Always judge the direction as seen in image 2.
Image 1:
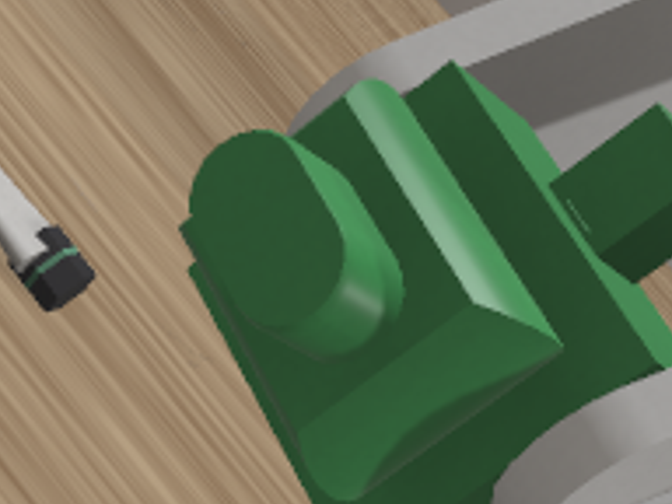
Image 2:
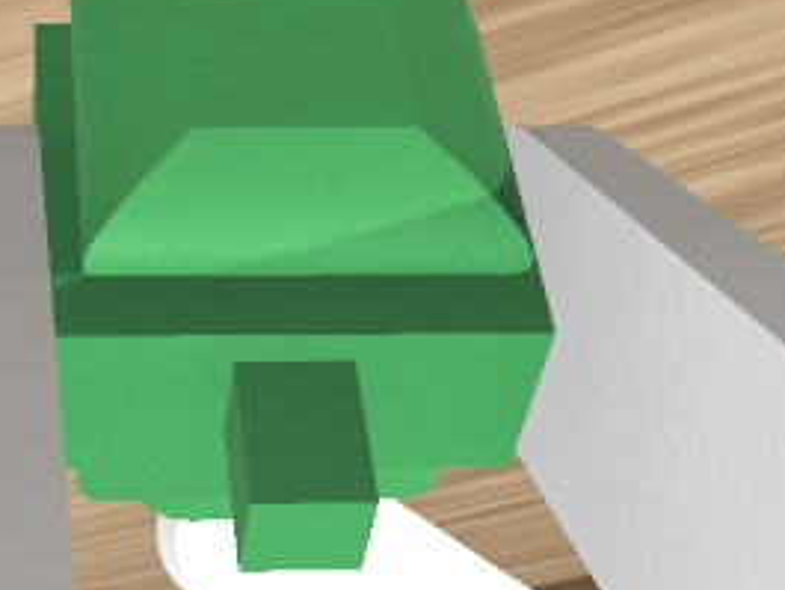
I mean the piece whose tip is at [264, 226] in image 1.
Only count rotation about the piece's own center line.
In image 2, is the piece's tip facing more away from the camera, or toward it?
away
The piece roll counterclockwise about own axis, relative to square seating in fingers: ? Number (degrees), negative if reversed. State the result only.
0
